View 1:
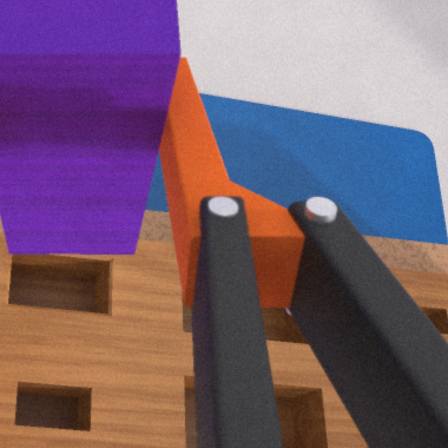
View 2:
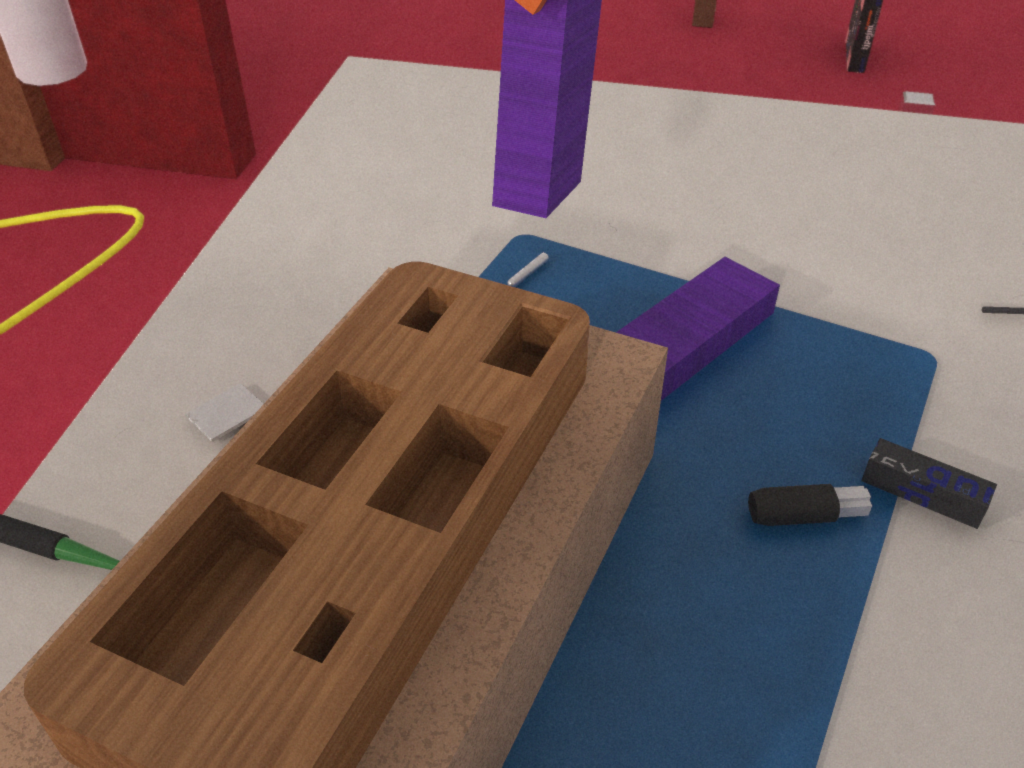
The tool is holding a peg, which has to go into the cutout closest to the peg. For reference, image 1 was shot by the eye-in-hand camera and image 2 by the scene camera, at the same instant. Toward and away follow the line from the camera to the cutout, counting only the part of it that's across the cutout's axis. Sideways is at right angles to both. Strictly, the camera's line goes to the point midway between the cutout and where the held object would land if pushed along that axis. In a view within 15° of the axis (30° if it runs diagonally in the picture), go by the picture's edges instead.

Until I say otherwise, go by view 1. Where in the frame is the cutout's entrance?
(60, 281)
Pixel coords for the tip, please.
(71, 222)
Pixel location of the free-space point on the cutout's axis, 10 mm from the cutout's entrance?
(65, 273)
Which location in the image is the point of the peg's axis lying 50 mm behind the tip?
(71, 151)
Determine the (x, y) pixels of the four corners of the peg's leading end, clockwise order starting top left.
(11, 191), (132, 191), (134, 254), (9, 253)
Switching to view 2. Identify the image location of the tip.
(537, 193)
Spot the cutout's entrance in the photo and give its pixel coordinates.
(526, 338)
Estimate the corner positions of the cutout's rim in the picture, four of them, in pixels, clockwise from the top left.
(522, 304), (568, 317), (530, 375), (482, 360)
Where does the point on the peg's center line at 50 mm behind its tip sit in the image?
(551, 48)
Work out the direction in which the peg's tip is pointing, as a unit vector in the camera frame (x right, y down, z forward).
[-0.07, 0.83, 0.55]
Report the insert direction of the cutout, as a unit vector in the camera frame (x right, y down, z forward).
[0.00, 0.73, 0.69]
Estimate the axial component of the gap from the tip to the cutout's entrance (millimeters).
61 mm
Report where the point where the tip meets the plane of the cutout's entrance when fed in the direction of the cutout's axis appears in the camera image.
(535, 327)
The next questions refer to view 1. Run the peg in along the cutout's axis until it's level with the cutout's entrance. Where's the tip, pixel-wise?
(40, 277)
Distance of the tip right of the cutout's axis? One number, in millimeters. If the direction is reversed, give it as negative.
-7
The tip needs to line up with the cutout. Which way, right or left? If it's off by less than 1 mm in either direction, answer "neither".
Right
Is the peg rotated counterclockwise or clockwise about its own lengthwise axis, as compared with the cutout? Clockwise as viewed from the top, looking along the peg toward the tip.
Counterclockwise
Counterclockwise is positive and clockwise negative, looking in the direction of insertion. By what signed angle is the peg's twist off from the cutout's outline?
+3°
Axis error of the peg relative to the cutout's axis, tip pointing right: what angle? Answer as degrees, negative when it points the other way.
+9
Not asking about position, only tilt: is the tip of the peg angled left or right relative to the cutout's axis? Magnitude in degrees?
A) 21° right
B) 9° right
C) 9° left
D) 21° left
B
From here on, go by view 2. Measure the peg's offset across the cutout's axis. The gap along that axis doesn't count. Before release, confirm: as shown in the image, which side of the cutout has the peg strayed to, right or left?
Right
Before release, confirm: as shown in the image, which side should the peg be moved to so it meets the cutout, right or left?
Left
